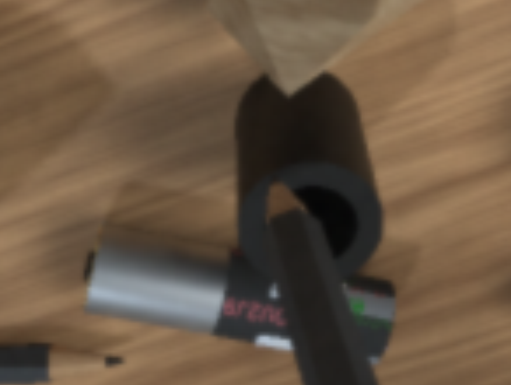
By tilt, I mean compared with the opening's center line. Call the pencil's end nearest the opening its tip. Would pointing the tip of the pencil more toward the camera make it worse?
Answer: Yes
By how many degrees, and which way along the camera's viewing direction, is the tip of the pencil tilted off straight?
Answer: 4° toward the camera
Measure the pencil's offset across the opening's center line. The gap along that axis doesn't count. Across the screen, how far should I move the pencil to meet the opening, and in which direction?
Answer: 6.1 mm to the right
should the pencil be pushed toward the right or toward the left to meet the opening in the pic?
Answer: toward the right
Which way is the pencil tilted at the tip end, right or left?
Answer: Left
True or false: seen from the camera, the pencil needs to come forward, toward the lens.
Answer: False
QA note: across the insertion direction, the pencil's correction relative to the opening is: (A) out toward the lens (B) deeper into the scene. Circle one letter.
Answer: B
